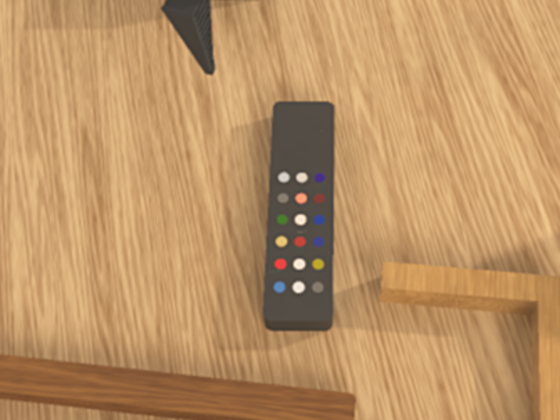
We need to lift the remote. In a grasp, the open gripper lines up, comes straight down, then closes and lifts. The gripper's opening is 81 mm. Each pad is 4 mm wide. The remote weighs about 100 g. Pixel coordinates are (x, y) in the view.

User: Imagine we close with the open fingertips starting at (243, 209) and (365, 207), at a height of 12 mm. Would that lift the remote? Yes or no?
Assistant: Yes
